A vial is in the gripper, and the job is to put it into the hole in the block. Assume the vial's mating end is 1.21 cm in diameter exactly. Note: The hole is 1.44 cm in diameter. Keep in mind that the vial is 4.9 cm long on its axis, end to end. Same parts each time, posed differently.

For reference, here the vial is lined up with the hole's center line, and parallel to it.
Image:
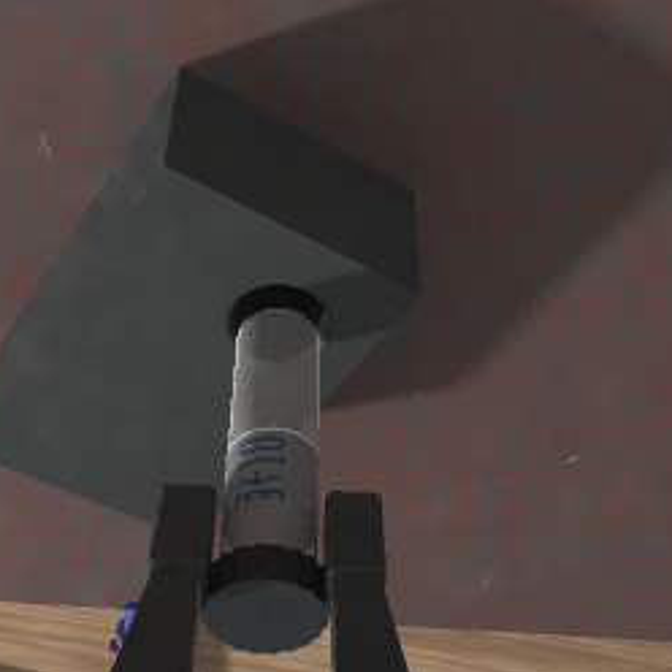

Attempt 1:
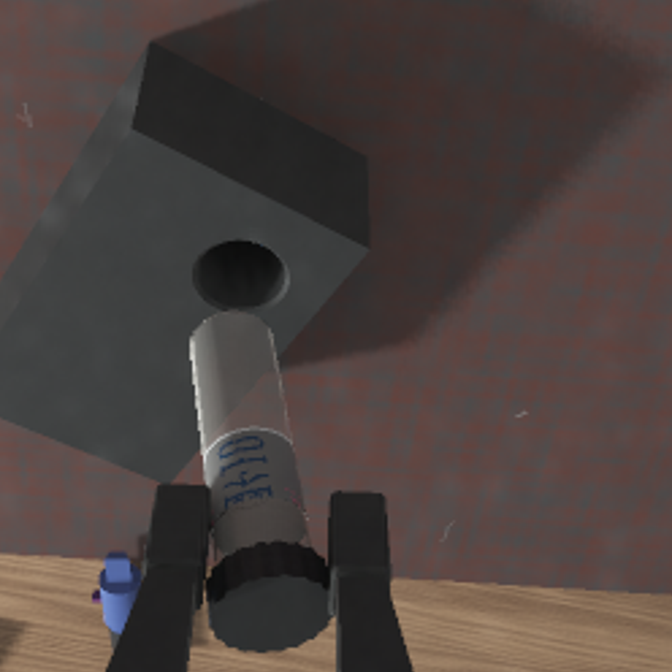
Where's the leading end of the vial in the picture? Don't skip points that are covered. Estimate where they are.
(231, 338)

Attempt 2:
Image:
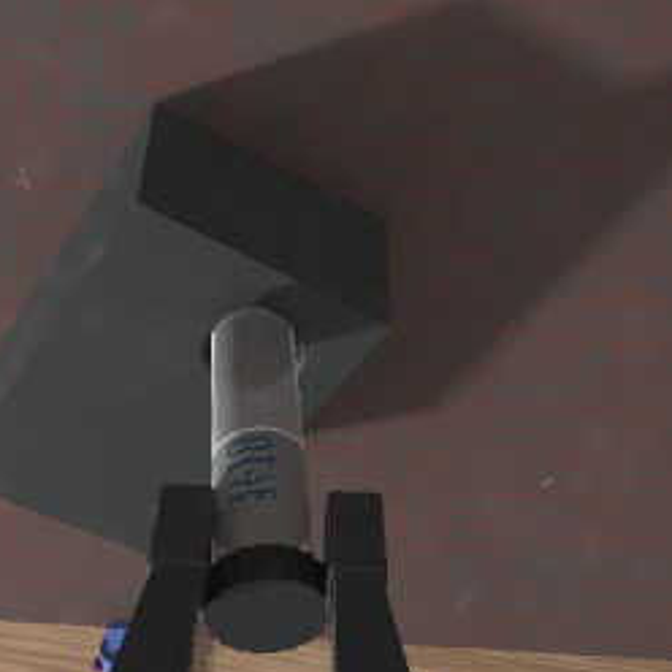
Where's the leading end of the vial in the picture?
(252, 335)

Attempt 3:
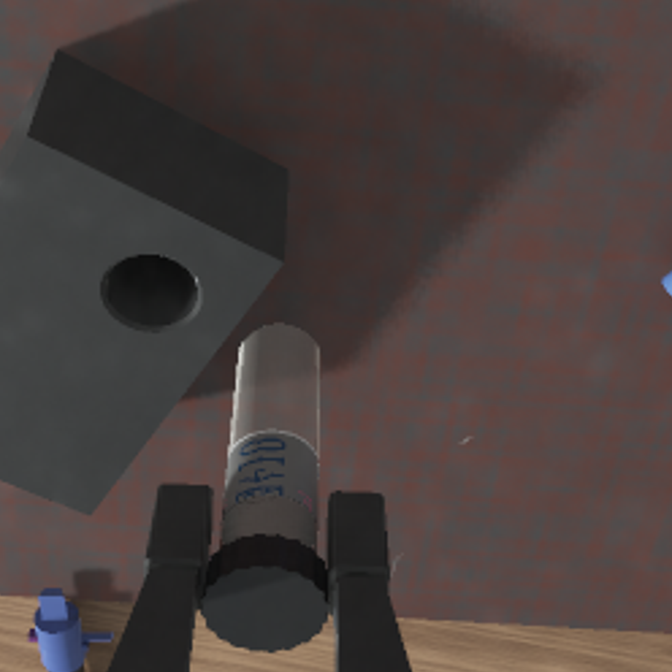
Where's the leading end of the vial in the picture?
(280, 353)

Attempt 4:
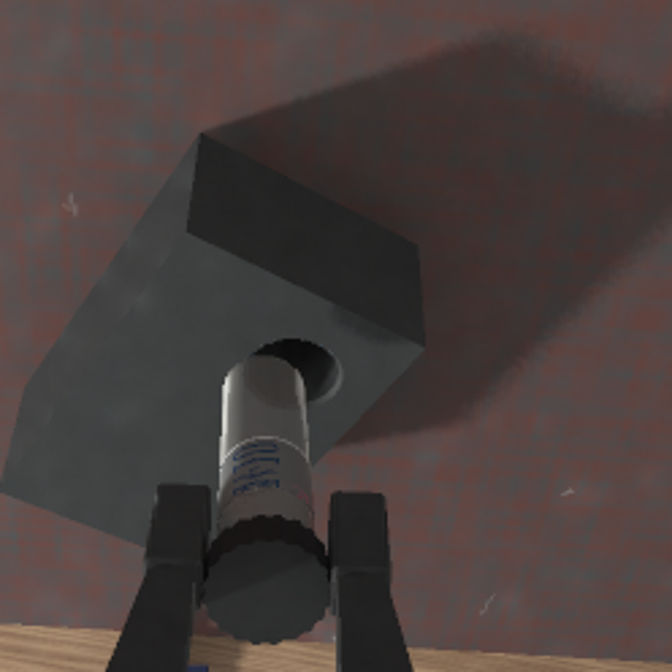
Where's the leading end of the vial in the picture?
(263, 388)

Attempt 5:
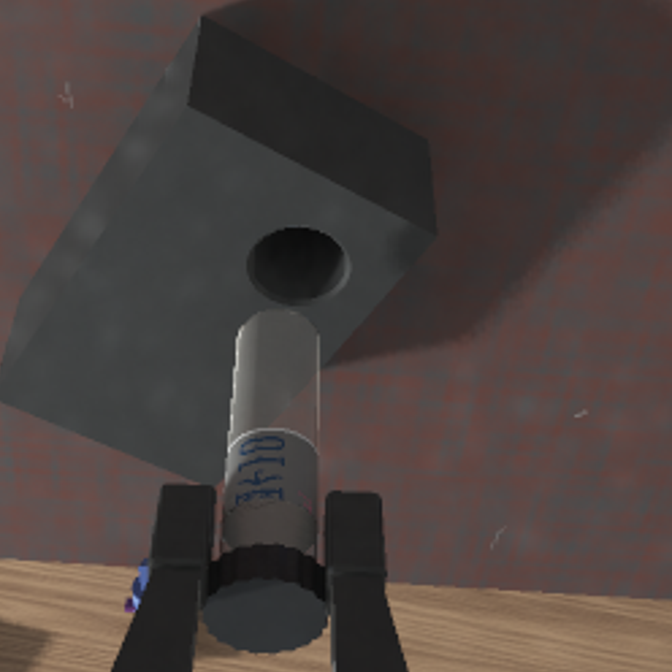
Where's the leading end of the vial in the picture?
(279, 336)

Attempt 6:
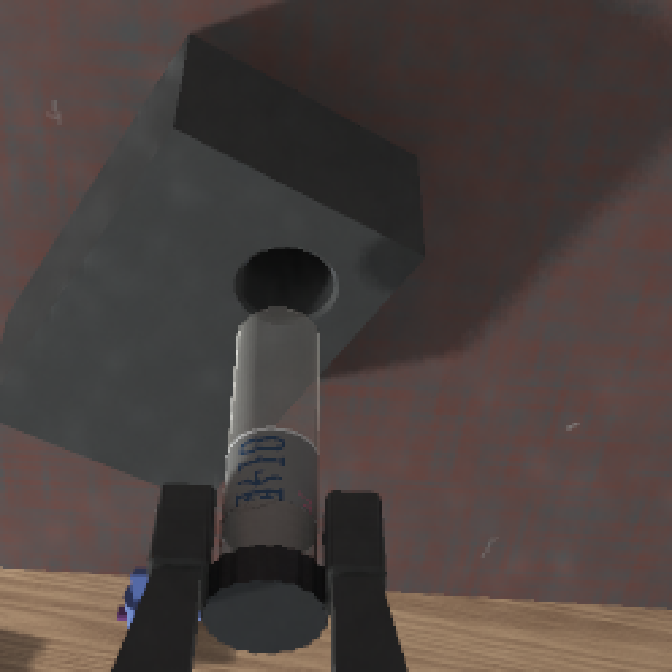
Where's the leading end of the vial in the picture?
(279, 334)
